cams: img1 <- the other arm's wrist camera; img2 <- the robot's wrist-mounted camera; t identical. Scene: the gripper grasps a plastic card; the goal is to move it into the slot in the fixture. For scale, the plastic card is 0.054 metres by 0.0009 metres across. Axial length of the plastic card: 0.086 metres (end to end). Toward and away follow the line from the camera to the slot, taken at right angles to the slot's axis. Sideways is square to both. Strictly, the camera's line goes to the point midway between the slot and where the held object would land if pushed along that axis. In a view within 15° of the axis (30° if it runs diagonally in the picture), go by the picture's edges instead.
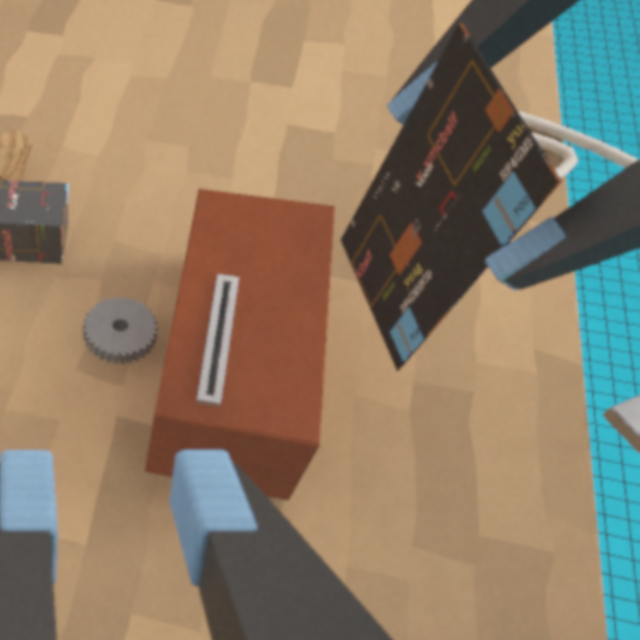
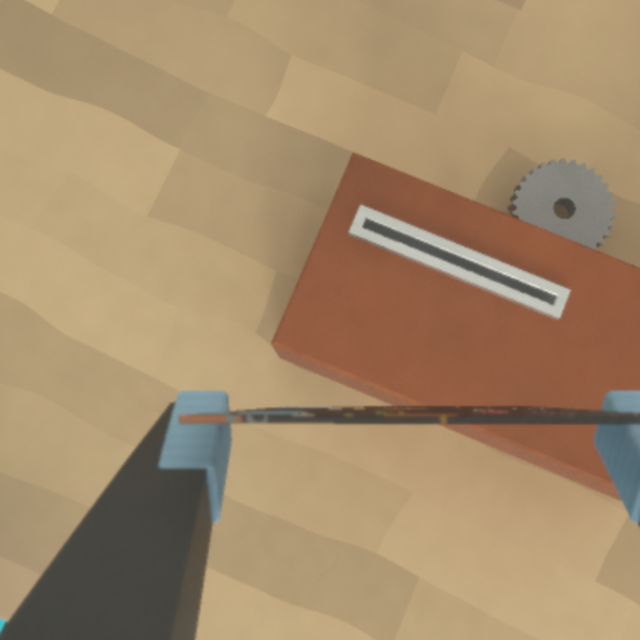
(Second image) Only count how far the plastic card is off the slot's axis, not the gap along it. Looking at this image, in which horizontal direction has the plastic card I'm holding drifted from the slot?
To the left.
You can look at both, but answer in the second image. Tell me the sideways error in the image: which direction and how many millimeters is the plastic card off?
Left, 18.8 mm
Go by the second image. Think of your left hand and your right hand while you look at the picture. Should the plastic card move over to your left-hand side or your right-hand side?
It should move over to the right-hand side.
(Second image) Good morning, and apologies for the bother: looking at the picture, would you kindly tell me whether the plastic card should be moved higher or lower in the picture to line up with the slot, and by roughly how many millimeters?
Higher, by 40.4 mm
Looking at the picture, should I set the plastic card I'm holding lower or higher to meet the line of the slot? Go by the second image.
higher
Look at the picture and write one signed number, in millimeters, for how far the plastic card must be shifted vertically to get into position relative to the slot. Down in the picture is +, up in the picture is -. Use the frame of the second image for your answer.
-40.4 mm
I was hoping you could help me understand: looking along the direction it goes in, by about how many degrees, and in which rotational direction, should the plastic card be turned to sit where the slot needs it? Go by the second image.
22.7° clockwise
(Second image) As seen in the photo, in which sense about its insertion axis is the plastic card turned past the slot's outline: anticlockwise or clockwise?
anticlockwise
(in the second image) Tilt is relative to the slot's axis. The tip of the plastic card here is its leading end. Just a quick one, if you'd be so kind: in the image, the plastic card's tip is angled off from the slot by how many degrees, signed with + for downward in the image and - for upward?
-1.7°
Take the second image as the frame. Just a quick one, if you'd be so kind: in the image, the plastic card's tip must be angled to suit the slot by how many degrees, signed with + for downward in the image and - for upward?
+1.7°
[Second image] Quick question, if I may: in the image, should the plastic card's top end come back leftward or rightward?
It should come back 5.0° rightward.
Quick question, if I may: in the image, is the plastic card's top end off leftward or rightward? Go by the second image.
It is off 5.0° leftward.
